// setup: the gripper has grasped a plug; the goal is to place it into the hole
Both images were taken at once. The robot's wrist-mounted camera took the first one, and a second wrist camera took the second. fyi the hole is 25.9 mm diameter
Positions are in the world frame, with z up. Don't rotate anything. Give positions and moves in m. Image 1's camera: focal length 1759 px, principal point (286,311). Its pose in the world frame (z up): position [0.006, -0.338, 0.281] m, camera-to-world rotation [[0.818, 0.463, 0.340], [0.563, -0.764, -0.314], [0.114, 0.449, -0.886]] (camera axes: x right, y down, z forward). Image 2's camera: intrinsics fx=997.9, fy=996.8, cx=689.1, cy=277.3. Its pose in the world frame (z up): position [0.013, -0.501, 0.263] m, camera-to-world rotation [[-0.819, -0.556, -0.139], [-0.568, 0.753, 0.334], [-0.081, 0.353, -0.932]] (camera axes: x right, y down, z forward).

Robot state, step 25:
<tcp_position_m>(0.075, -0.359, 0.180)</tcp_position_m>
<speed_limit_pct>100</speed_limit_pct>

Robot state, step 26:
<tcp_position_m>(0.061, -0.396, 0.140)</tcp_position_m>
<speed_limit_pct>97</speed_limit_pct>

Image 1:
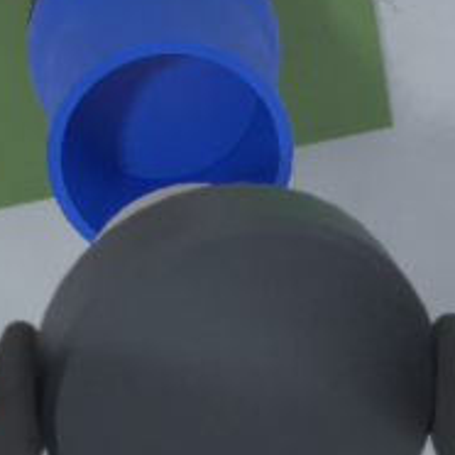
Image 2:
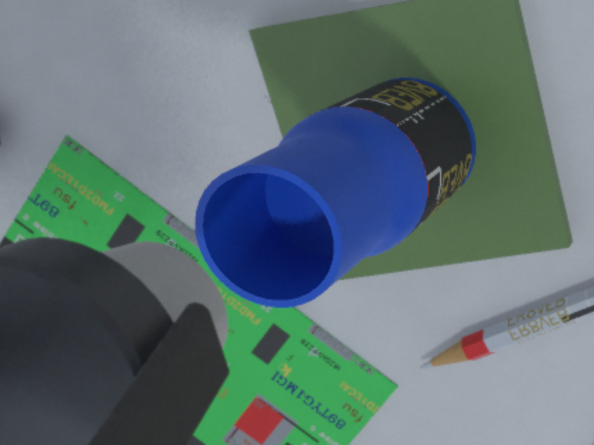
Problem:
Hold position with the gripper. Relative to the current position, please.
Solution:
(0.000, 0.000, 0.000)

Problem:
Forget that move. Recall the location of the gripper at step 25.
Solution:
(0.075, -0.359, 0.180)

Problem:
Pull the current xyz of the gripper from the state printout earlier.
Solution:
(0.061, -0.396, 0.140)
